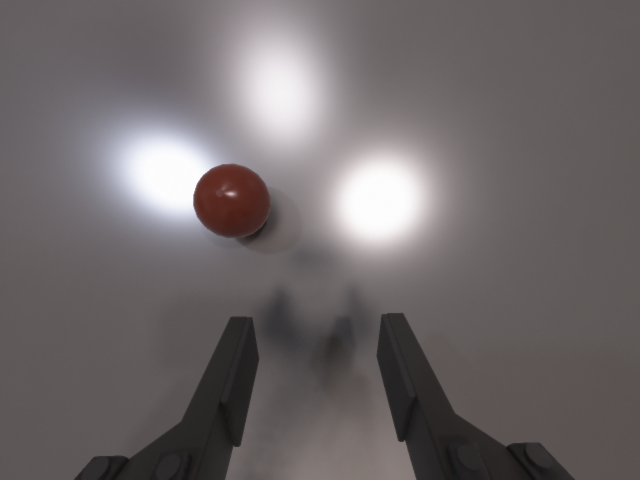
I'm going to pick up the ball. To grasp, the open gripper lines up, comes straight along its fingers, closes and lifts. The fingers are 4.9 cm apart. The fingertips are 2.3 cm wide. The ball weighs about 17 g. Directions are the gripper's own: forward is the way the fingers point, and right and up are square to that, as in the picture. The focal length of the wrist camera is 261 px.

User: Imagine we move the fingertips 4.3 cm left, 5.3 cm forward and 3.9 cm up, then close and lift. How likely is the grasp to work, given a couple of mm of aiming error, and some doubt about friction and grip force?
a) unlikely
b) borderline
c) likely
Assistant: c

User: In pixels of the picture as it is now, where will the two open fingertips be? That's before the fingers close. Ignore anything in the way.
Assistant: (183, 202) and (279, 201)

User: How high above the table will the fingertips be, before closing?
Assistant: 2.1 cm

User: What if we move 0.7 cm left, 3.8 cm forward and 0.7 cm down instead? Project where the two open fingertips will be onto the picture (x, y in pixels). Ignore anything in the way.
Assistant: (258, 292) and (348, 290)

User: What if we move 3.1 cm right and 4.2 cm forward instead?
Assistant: (328, 276) and (417, 274)

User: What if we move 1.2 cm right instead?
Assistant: (286, 337) and (408, 334)
